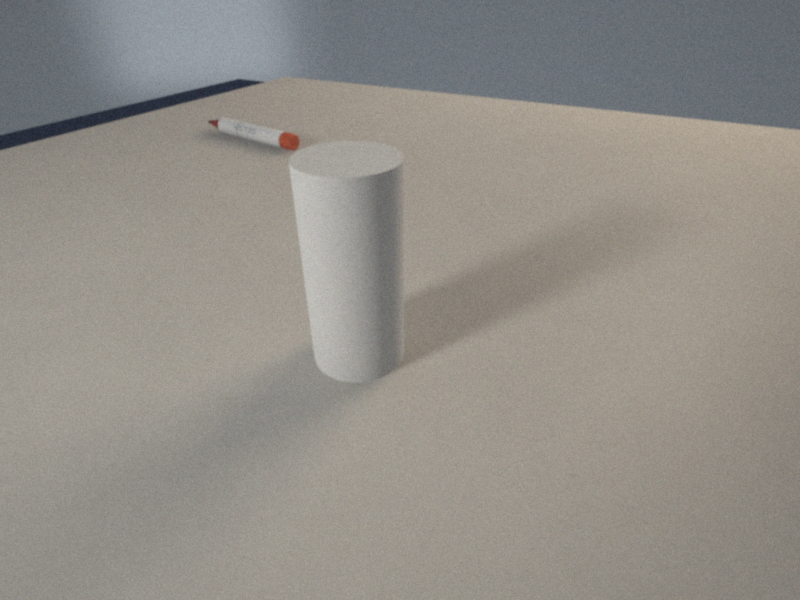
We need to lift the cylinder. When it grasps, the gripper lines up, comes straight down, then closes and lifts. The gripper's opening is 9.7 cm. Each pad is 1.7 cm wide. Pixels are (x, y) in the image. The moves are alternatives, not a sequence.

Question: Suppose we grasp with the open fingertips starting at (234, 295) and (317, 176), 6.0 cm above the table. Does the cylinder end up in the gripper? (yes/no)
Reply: no

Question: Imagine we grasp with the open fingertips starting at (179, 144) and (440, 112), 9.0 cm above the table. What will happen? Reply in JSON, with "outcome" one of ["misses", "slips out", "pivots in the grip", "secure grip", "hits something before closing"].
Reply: {"outcome": "misses"}

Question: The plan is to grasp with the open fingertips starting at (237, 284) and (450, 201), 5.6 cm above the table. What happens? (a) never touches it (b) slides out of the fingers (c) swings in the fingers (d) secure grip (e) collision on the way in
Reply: d

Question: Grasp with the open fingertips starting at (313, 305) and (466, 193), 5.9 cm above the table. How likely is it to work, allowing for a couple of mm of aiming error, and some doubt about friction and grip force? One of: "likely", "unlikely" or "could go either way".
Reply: unlikely

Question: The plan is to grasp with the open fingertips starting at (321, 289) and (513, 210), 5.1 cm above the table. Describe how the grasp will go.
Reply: It slips out as the fingers close.

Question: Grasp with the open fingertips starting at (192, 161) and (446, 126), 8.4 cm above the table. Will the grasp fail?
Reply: Yes.

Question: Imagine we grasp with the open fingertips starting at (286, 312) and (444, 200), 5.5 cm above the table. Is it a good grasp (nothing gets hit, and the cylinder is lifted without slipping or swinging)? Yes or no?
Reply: Yes

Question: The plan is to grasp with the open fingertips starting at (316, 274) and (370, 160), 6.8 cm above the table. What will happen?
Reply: It's held firmly, and lifts cleanly.

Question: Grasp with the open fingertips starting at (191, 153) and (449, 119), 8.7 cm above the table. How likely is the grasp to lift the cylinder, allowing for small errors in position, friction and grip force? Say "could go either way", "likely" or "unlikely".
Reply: unlikely

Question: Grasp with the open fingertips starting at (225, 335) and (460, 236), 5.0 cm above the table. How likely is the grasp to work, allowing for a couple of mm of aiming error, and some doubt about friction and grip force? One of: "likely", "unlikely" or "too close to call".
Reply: too close to call
